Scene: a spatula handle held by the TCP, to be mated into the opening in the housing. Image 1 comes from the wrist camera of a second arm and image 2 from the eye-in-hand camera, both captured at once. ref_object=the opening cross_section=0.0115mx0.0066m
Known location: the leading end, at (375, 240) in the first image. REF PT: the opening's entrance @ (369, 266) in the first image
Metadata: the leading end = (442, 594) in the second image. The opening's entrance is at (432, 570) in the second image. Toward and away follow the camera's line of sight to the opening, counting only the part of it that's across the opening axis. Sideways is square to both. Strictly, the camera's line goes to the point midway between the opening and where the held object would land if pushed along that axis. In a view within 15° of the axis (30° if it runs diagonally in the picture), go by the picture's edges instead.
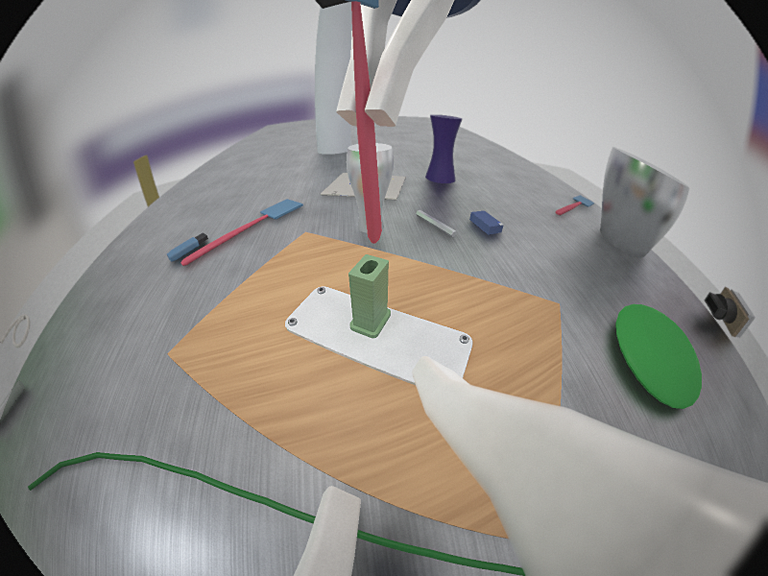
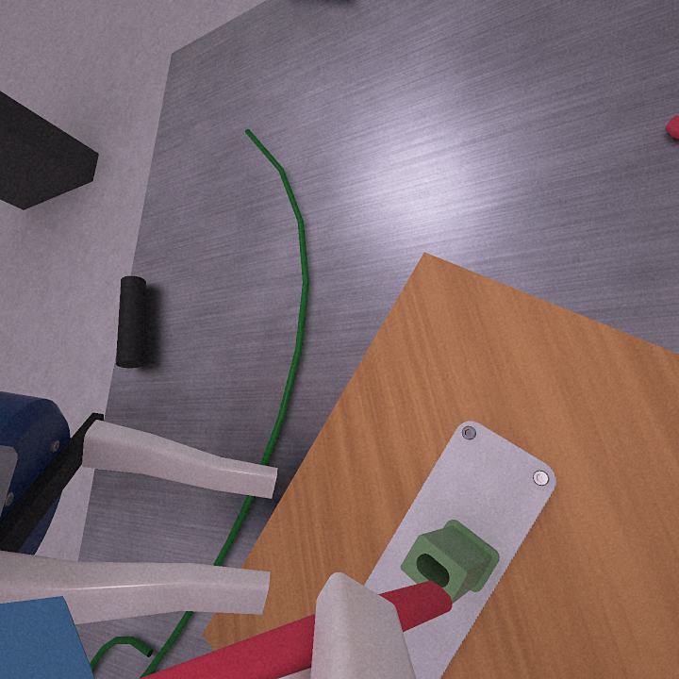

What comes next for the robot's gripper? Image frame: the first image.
Tilt the spatula handle's rear end 4° to the right and 3° away from the viewer, pivoting on its leading end. Move the spatula handle 3.3 mm to the left and 6.8 mm toward the viewer. Then guide it straight in.
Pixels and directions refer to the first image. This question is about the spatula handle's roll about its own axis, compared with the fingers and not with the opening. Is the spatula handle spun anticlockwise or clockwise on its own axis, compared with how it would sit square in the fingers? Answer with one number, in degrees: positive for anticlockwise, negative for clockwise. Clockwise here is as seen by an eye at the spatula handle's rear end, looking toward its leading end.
-2
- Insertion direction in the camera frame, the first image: [-0.01, 0.75, 0.66]
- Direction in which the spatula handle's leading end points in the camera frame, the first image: [0.05, 0.72, 0.69]
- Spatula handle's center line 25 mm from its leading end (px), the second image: (407, 607)
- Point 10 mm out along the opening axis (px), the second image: (421, 576)
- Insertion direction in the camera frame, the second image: [0.49, 0.25, 0.83]
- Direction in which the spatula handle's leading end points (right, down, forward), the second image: [0.52, 0.32, 0.79]
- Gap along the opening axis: 10.8 mm
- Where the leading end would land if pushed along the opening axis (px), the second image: (453, 587)
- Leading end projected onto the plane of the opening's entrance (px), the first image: (375, 258)
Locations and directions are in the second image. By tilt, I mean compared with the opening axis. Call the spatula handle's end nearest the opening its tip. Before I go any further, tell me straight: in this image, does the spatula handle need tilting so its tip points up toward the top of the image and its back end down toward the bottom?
Yes
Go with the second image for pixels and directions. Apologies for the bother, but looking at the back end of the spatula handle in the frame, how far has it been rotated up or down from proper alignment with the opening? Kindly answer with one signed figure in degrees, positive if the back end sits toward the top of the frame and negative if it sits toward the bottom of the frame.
+5°
